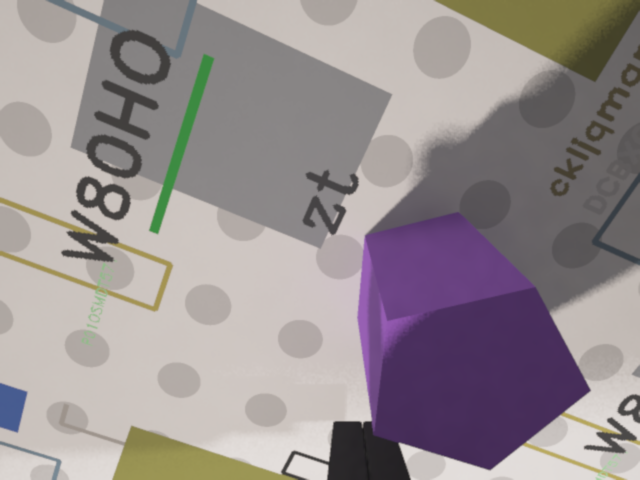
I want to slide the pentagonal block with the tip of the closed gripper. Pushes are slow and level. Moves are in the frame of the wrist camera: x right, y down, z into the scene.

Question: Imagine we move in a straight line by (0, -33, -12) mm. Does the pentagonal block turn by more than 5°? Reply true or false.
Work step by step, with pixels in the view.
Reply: The push goes from (361, 440) to (367, 327).
In the view, it goes mostly up.
The center of mass is at (443, 322). Projected to the push's height, it's at (436, 308).
The push's line passes left of the center of mass.
Pushing up, left of the center of mass, turns it clockwise.
Answer: true

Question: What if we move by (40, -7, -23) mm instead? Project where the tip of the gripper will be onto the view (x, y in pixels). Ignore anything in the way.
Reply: (557, 456)
